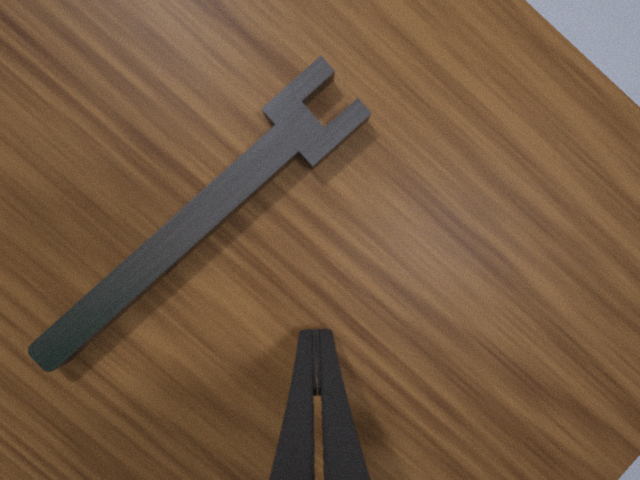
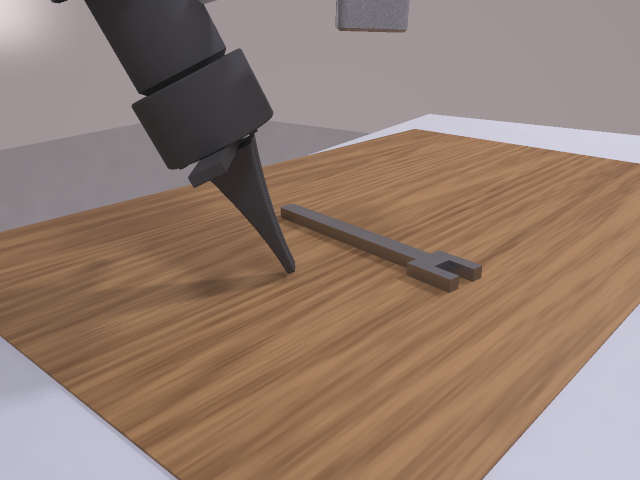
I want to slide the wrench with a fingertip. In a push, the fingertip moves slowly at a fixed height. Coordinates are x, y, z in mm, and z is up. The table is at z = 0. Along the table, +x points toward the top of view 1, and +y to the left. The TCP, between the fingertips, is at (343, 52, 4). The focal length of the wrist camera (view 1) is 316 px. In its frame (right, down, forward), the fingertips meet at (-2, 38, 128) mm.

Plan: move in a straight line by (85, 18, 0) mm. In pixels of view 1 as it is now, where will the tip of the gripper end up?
(269, 120)

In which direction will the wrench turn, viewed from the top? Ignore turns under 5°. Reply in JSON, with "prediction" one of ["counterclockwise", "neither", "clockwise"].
{"prediction": "counterclockwise"}

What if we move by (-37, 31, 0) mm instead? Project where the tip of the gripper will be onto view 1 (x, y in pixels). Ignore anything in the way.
(239, 422)

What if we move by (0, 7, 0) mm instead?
(298, 332)

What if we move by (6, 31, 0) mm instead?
(238, 318)
